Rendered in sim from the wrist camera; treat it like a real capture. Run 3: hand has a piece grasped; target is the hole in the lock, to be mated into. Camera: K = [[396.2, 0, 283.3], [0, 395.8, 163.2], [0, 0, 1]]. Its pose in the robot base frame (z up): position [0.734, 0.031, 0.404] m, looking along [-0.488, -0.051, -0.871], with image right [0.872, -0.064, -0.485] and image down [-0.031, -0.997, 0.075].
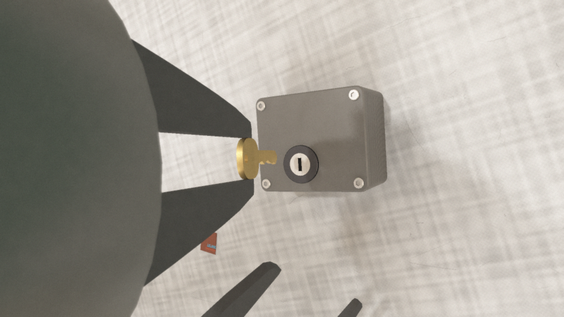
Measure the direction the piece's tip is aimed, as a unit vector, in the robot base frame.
[-0.19, -0.04, -0.98]
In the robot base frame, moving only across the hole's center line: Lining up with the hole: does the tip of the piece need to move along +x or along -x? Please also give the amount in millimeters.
+x, 4 mm
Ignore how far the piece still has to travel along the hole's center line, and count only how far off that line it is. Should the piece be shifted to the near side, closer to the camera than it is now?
Yes
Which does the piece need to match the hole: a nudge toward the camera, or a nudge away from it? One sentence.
It needs a nudge toward the camera.
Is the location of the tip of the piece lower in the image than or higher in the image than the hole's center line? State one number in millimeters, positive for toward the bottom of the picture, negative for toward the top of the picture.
-6
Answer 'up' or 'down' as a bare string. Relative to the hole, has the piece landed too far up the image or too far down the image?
up
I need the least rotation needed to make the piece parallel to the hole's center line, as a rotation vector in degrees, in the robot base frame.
[2, -11, 0]
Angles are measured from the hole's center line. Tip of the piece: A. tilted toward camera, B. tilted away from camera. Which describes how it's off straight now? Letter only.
B
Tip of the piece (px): (275, 157)
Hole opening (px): (299, 164)
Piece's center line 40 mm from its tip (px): (247, 158)
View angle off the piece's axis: 19°
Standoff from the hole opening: 22 mm
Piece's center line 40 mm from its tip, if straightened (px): (234, 162)
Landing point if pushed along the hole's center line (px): (292, 155)
